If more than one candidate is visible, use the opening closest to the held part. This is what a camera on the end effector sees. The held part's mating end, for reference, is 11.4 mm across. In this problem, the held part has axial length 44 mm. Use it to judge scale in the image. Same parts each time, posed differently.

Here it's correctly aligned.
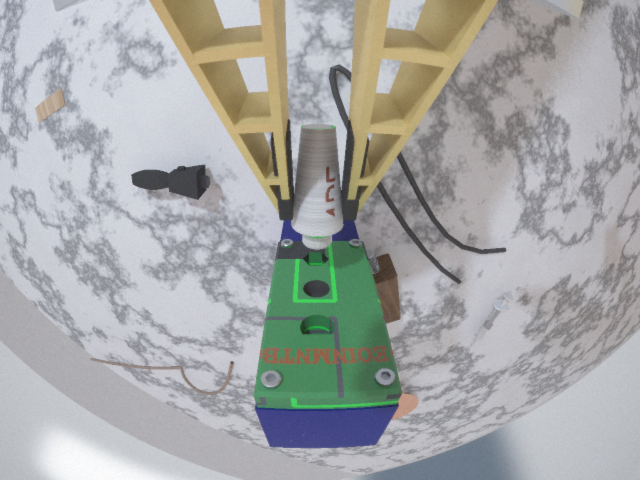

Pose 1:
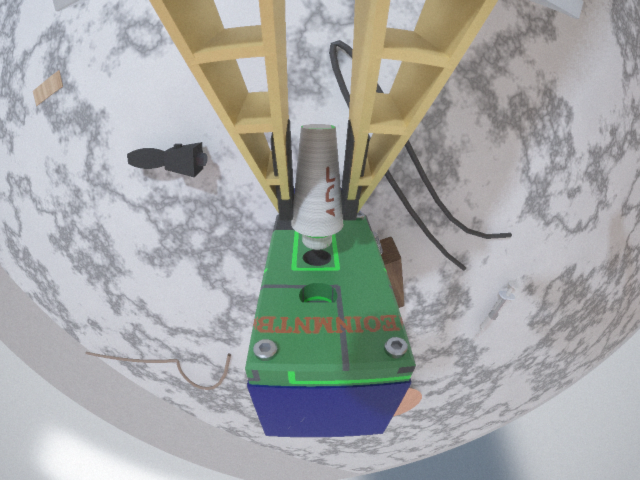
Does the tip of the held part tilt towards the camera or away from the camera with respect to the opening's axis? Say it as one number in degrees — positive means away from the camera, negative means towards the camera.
0
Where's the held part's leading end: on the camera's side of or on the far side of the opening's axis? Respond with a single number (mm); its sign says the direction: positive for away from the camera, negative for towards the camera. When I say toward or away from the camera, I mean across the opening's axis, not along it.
0.0
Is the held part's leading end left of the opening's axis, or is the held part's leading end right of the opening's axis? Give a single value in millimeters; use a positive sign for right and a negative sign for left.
-0.1
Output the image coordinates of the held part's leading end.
(317, 241)
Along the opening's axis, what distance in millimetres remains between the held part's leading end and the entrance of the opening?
7.5 mm
